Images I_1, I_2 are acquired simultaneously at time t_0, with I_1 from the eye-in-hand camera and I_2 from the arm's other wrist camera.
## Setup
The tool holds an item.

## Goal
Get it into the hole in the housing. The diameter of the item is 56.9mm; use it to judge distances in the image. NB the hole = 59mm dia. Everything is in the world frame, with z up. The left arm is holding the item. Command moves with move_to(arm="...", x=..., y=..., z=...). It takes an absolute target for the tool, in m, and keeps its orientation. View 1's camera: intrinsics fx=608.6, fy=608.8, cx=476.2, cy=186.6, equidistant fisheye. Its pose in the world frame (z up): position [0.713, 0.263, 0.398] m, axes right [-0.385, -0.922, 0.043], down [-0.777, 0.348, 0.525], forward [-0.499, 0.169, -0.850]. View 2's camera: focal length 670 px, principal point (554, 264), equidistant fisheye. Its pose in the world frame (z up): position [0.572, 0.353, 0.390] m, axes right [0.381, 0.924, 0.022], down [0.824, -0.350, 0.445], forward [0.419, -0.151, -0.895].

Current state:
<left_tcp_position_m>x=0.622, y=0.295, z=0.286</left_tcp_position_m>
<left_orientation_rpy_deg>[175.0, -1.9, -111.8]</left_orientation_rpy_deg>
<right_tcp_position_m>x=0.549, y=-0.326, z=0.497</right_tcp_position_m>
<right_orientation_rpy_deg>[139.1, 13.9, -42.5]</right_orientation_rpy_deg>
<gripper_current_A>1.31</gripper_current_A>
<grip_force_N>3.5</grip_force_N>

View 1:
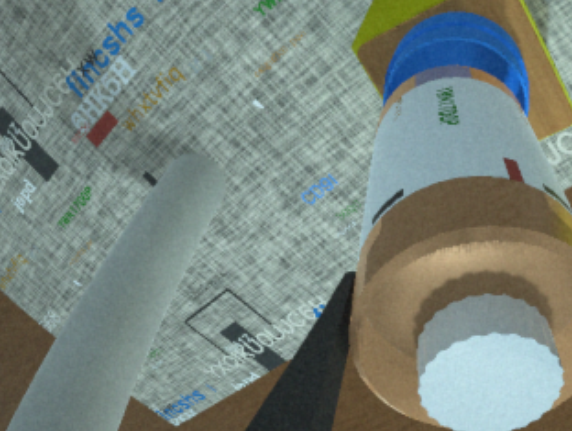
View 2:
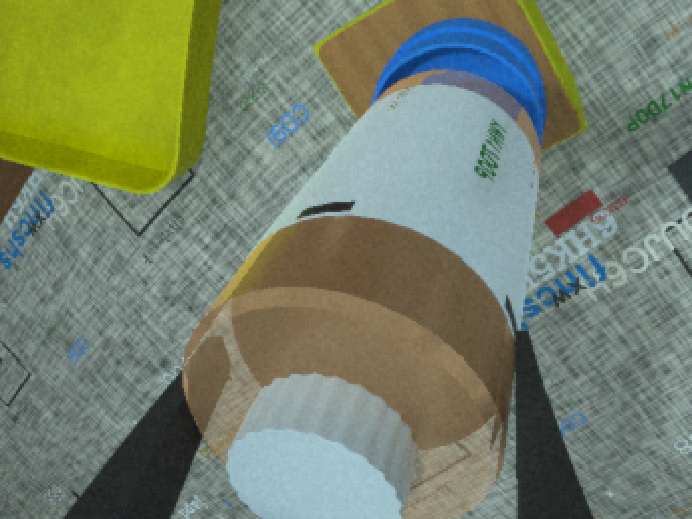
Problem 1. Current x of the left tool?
0.622 m

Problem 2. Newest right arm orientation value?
[139.1, 13.9, -42.5]

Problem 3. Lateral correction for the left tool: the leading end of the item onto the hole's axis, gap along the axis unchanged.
move_to(arm="left", x=0.623, y=0.294, z=0.286)

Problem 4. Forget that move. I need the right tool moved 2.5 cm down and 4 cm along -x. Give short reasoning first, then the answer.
Now at x=0.549, y=-0.326, z=0.497
Move by x=-0.040, y=0.000, z=-0.025
x: 0.549 - 0.040 = 0.509
y: -0.326 + 0.000 = -0.326
z: 0.497 - 0.025 = 0.472
Answer: move_to(arm="right", x=0.509, y=-0.326, z=0.472)
